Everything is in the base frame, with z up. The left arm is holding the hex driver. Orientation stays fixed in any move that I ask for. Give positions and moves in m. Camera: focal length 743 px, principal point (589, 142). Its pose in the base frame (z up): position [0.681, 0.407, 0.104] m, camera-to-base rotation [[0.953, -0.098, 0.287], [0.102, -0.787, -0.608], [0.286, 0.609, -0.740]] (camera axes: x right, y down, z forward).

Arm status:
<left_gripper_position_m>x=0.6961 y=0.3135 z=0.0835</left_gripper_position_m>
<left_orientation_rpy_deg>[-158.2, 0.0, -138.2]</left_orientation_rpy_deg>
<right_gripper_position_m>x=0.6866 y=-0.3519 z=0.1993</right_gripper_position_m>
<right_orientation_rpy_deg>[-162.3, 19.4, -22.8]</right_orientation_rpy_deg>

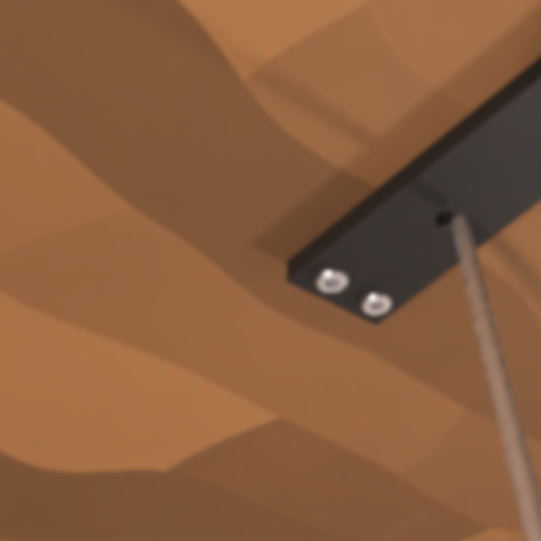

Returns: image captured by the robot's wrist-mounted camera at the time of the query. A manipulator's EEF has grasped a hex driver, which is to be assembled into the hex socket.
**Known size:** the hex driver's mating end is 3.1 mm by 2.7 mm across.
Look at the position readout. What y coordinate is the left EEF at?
0.3135 m

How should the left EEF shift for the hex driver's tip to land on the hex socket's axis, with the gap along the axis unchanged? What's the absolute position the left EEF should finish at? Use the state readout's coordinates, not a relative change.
x=0.6940 y=0.3115 z=0.0835

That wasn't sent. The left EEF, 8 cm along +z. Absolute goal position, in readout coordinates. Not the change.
x=0.6961 y=0.3135 z=0.1635
